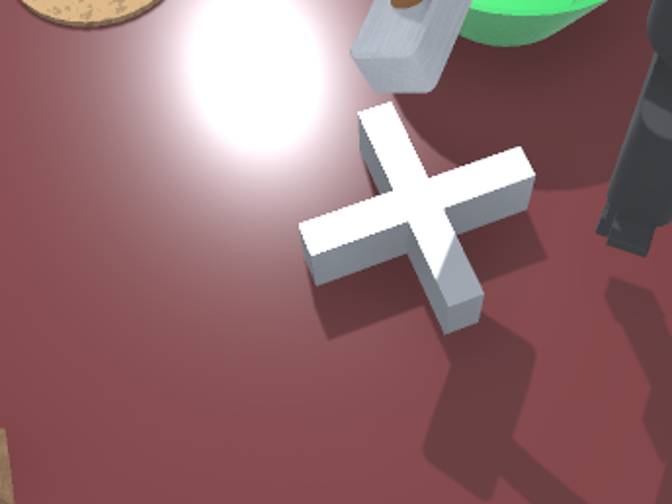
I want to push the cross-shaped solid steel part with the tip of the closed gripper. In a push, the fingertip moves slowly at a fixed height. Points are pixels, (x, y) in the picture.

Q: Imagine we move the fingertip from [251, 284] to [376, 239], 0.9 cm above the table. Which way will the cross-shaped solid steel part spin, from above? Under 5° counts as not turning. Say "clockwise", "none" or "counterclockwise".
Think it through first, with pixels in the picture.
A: In the picture, it goes mostly right.
The center of mass is at [417, 216]. Projected to the push's height, it's at [417, 224].
The push's line passes through the center of mass.
Pushing right, through the center of mass, slides it with almost no turn.
Answer: none
